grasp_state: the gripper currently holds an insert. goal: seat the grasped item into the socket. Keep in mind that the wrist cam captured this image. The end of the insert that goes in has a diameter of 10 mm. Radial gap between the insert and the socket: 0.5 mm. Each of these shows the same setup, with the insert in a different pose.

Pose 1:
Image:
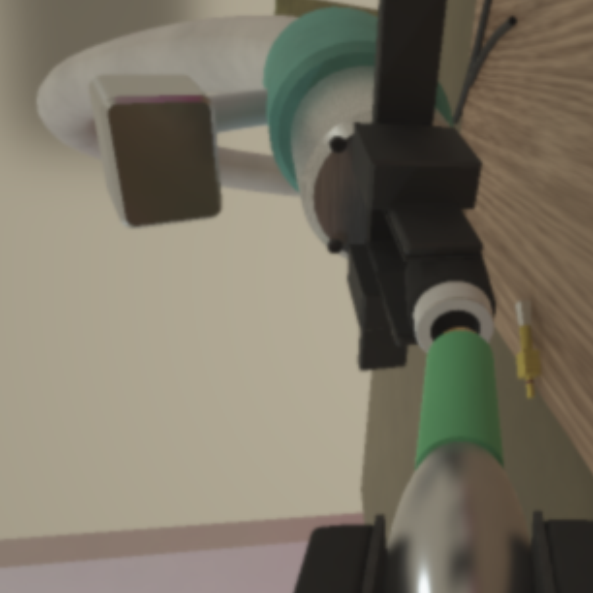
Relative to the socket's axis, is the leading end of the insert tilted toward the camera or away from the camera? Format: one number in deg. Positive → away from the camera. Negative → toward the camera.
11.8
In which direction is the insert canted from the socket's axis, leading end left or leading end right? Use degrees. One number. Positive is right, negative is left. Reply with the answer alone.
4.9
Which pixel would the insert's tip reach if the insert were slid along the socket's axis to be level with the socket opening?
(456, 323)

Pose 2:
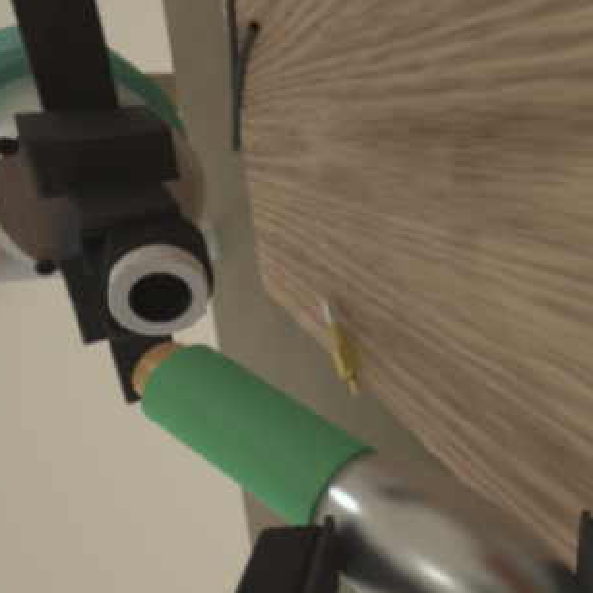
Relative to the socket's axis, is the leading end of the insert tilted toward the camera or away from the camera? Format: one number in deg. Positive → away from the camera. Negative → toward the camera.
-3.1
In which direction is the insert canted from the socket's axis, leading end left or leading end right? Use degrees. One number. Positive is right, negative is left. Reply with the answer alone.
-32.3
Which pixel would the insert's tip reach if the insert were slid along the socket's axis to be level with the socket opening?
(157, 286)

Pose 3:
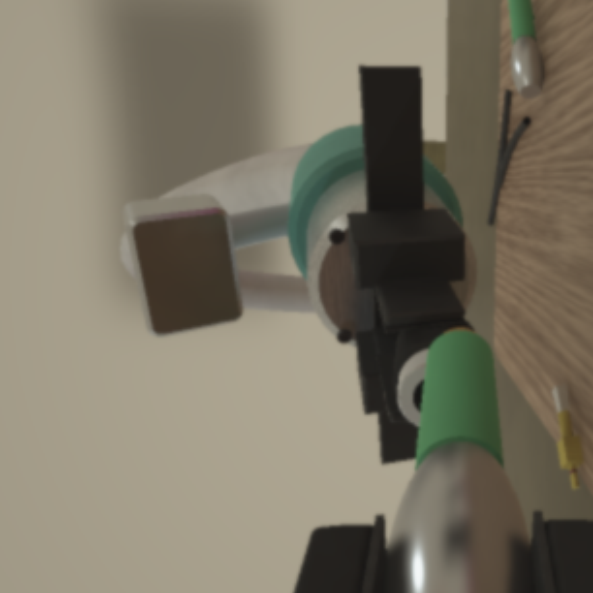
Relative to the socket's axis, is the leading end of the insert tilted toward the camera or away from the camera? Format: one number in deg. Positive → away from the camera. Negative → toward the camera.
0.0
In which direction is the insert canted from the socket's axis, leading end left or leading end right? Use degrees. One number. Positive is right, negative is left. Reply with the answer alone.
2.8
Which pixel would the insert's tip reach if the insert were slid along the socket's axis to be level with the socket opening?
(460, 345)

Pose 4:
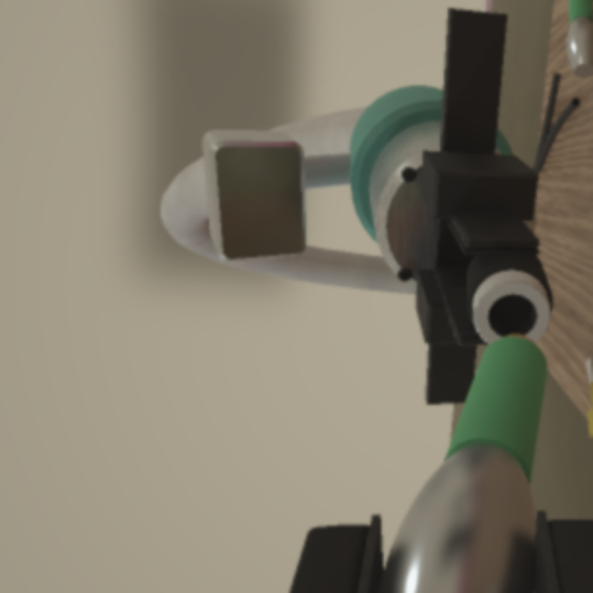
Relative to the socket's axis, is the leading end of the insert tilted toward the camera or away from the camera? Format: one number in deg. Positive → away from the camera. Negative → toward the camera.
3.3
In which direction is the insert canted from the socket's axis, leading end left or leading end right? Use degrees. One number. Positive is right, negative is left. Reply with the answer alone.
11.5
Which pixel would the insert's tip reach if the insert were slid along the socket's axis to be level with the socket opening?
(512, 326)

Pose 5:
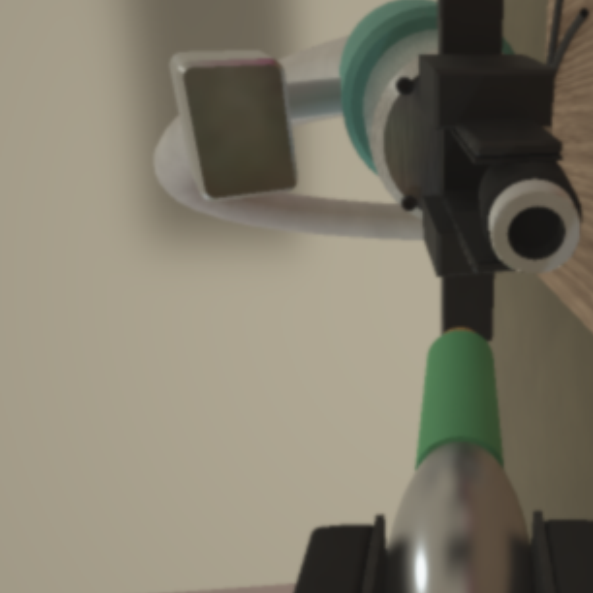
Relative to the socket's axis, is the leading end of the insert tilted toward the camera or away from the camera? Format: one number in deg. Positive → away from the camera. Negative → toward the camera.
4.9
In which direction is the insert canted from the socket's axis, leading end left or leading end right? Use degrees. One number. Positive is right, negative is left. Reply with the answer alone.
0.0
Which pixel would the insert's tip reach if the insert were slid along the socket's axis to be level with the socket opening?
(460, 345)

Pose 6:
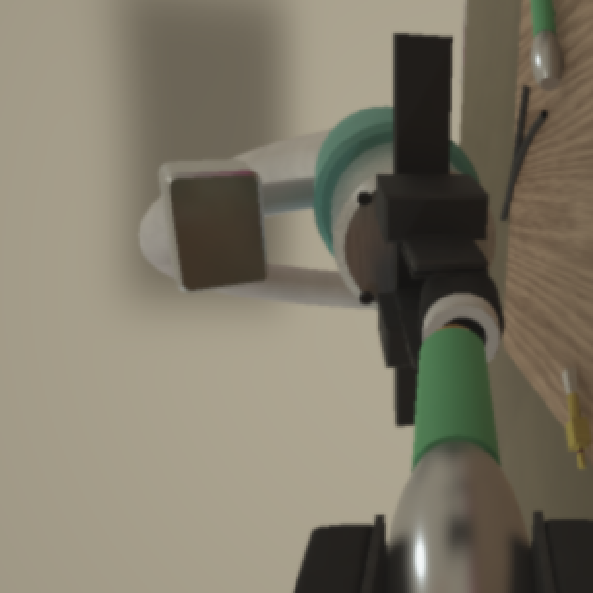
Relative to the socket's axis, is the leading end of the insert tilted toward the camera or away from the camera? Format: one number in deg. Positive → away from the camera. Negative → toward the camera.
-1.9
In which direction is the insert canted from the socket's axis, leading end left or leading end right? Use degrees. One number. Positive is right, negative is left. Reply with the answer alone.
0.0
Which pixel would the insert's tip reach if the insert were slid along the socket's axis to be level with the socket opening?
(452, 322)

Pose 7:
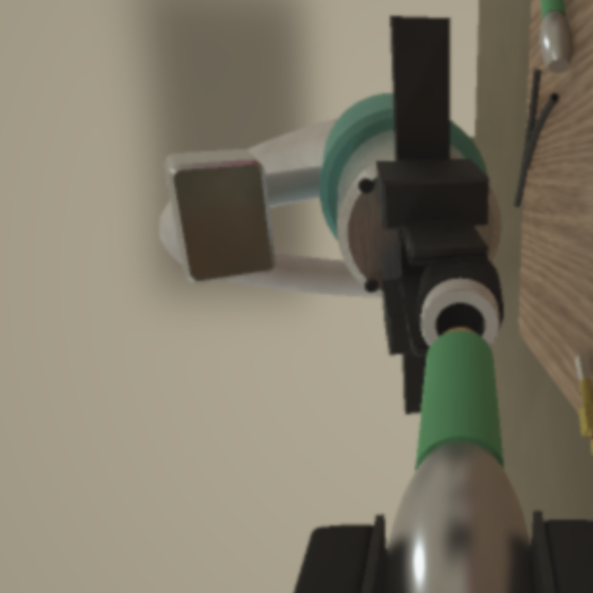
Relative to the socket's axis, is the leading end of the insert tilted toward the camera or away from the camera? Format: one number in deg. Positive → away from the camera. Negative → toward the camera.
0.0
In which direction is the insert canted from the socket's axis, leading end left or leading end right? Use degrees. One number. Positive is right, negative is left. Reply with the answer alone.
0.0
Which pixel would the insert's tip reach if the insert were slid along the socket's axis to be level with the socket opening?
(460, 325)

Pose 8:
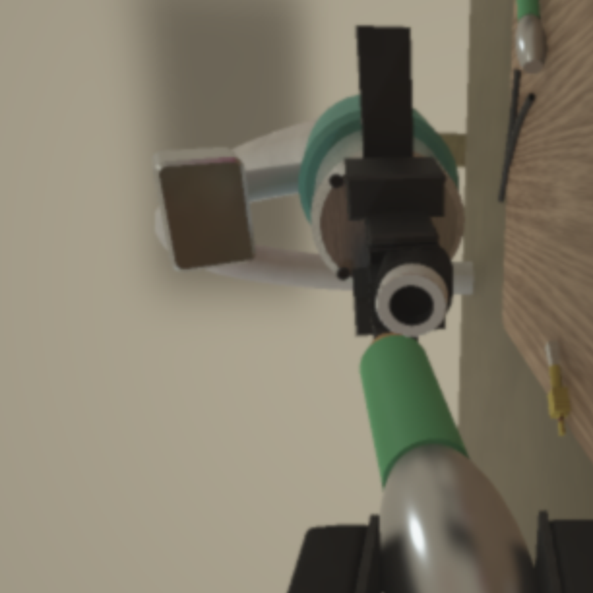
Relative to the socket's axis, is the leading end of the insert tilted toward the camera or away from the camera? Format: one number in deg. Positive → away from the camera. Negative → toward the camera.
3.6
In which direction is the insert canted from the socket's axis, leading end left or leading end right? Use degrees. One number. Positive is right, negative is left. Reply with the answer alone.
-13.9
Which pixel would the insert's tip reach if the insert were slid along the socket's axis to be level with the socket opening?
(402, 295)
